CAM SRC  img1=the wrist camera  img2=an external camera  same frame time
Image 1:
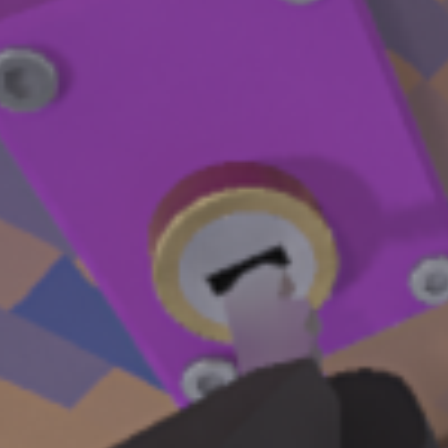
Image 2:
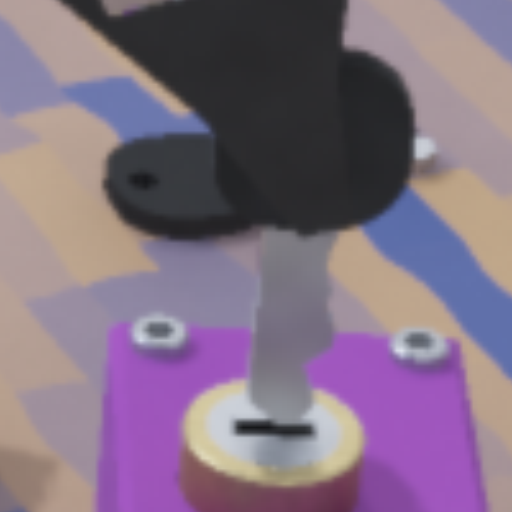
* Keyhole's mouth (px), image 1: (248, 270)
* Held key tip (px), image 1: (260, 277)
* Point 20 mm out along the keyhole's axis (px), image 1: (275, 364)
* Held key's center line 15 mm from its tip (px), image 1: (282, 347)
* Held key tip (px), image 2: (284, 417)
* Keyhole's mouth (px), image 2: (273, 428)
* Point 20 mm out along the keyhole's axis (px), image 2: (289, 277)
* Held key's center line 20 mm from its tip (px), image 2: (300, 265)
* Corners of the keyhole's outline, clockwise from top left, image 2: (231, 418), (314, 422), (316, 438), (232, 434)
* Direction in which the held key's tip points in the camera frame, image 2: [-0.01, 0.87, 0.50]
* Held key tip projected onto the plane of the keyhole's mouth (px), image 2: (283, 431)
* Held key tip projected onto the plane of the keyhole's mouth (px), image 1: (258, 269)

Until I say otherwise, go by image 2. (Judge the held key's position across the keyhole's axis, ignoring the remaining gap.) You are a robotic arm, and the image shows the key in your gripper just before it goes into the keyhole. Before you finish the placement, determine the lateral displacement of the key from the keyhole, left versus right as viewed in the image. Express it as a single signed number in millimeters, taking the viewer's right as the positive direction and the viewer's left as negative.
+1.0 mm

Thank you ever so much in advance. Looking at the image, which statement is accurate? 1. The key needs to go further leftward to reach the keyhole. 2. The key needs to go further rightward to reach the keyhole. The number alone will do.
1

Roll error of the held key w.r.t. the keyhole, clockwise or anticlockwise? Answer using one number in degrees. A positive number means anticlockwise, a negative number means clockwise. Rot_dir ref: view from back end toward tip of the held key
2

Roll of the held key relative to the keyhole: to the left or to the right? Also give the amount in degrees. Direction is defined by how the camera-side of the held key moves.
Right, 2°

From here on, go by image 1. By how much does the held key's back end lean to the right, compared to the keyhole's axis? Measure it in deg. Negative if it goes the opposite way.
0
